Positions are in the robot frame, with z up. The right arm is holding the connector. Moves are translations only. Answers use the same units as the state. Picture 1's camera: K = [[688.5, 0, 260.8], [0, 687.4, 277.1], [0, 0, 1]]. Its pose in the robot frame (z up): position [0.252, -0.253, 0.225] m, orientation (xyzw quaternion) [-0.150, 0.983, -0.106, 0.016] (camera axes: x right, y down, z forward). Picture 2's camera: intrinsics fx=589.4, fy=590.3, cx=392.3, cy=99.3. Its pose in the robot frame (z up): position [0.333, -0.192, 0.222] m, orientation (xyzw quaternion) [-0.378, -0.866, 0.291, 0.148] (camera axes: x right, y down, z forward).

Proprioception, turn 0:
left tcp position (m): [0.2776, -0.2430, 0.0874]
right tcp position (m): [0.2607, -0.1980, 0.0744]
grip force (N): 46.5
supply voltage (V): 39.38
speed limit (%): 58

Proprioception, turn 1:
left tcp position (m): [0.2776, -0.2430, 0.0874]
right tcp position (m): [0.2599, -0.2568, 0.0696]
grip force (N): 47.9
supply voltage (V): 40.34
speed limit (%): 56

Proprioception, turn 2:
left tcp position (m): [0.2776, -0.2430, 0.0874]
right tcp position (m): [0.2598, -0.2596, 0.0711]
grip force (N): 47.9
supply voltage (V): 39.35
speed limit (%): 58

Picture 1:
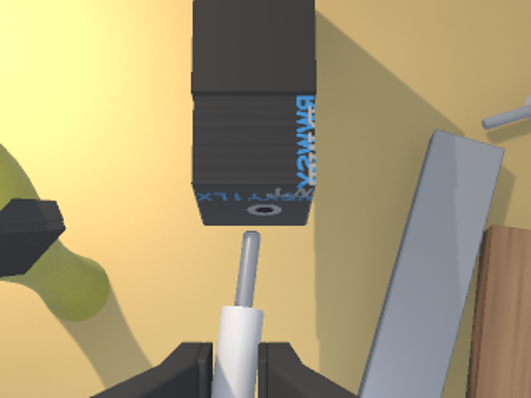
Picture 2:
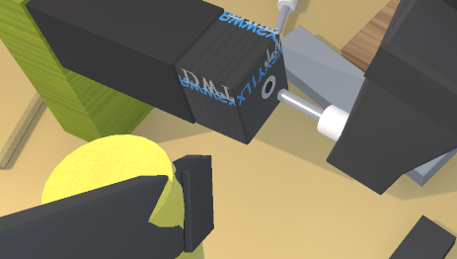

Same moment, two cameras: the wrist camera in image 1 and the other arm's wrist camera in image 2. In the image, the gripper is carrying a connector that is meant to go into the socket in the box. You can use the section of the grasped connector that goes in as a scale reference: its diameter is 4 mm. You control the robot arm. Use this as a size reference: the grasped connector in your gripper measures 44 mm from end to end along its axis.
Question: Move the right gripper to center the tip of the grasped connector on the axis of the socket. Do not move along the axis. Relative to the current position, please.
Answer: [-0.0026, -0.0008, -0.0033]
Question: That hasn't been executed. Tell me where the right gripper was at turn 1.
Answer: [0.2599, -0.2568, 0.0696]
